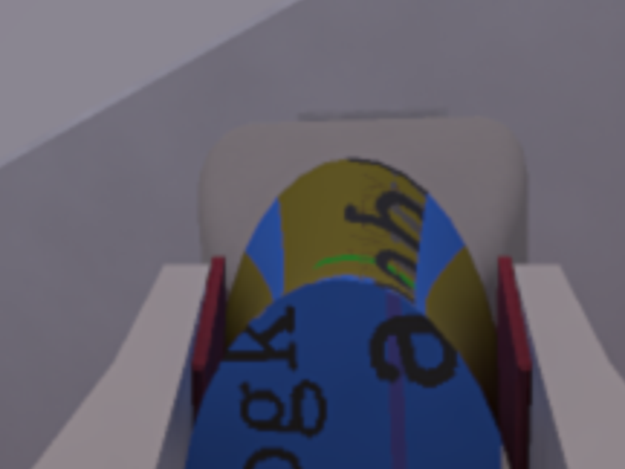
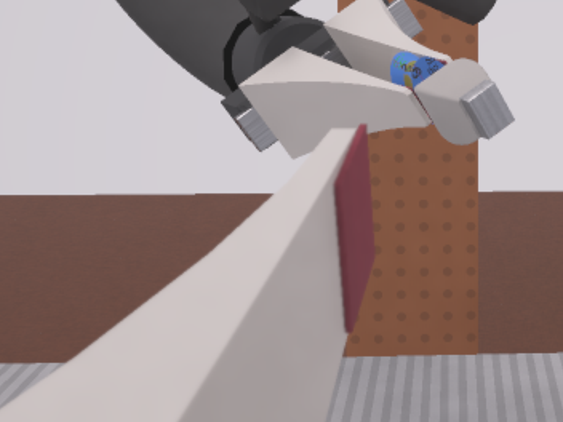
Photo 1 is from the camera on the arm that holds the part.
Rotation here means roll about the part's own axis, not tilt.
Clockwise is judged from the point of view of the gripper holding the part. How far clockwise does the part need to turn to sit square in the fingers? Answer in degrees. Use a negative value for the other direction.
2.1

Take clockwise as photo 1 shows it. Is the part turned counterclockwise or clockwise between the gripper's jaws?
Counterclockwise

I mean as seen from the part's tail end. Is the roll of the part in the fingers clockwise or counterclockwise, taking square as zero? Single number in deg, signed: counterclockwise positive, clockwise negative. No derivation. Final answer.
2.1
